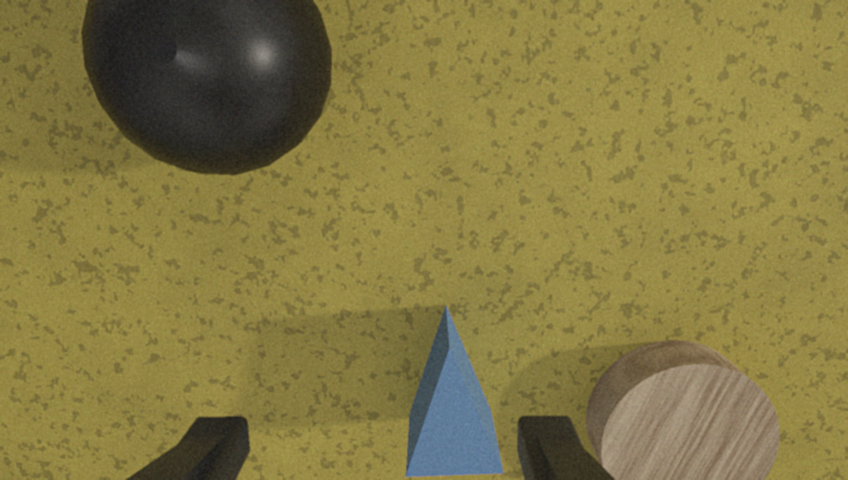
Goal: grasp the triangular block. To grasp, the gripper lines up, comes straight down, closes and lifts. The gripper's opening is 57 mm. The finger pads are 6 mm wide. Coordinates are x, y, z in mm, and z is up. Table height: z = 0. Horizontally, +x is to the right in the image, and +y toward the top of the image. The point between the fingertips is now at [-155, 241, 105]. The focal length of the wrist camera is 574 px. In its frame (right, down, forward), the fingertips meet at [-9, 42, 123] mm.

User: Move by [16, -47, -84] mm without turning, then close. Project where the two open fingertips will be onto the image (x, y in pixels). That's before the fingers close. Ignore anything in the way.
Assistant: [368, 420] and [521, 420]

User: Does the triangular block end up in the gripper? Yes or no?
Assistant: Yes

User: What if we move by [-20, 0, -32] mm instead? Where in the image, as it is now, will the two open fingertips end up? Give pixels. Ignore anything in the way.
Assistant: [210, 366] and [422, 365]

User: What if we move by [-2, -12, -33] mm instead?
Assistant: [280, 404] and [488, 404]

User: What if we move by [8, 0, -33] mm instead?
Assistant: [316, 365] and [528, 365]

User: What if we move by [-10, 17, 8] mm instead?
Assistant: [179, 379] and [473, 378]

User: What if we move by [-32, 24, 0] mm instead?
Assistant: [83, 330] and [361, 329]

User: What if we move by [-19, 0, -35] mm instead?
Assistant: [218, 362] and [427, 361]

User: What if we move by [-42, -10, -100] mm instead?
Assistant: [222, 312] and [369, 311]
